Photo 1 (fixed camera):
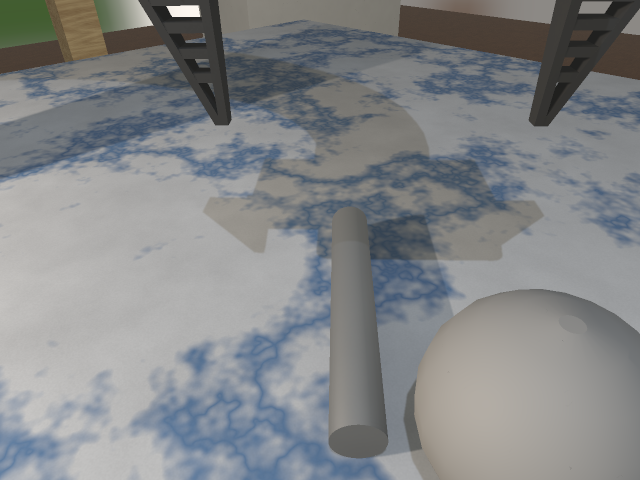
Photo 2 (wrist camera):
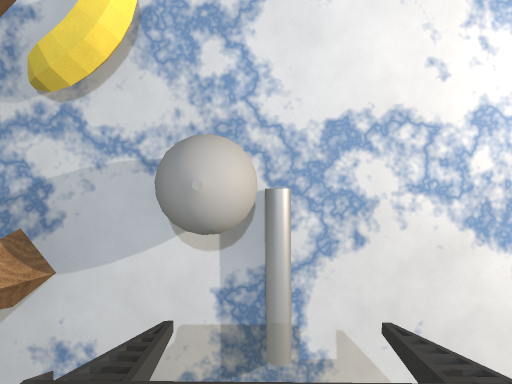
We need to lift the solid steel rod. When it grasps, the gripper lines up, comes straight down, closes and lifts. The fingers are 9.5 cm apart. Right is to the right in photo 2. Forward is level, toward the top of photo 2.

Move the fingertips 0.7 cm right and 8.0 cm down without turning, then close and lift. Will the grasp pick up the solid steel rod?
Yes

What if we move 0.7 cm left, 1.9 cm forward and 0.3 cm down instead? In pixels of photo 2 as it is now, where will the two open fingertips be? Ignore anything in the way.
(159, 283) and (363, 285)

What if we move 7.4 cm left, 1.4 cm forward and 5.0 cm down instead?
(77, 265) and (229, 266)

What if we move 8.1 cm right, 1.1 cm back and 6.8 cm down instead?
(319, 294) and (457, 295)

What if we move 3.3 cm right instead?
(245, 326) and (453, 328)
